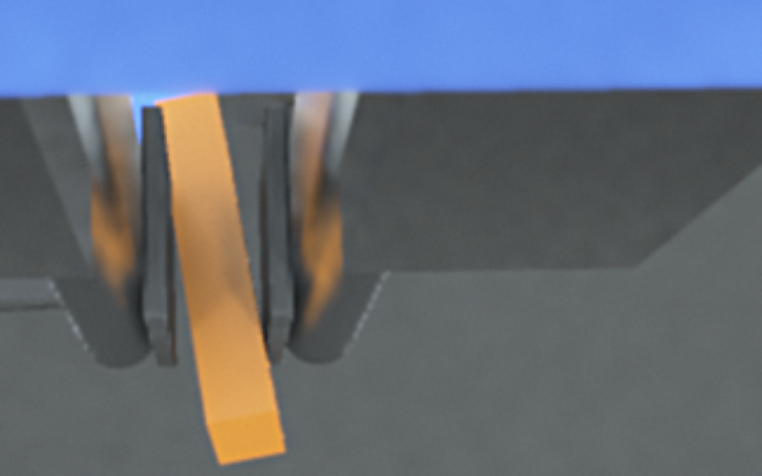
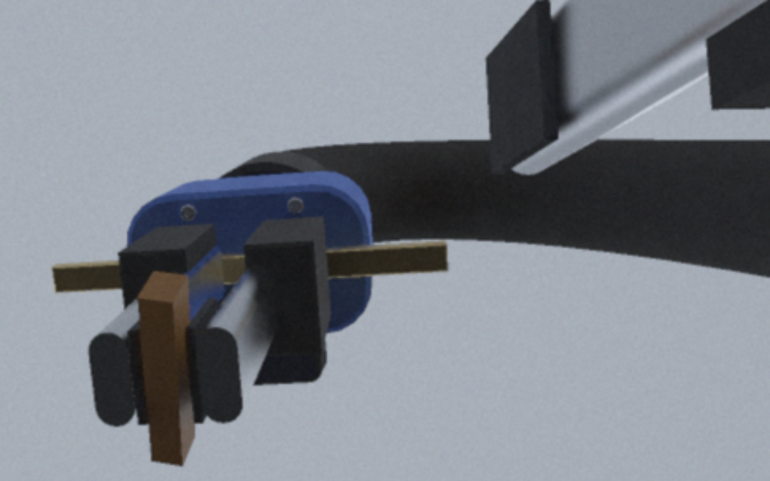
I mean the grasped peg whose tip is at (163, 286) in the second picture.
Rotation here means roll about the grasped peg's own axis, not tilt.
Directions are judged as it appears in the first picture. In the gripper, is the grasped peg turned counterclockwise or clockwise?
counterclockwise

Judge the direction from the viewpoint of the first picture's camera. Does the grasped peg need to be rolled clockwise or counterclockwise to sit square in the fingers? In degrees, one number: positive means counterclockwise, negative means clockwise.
-7

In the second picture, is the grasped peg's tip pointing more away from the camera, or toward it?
toward

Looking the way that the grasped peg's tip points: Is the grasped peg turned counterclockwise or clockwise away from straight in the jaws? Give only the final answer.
counterclockwise

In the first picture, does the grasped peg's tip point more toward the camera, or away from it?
away
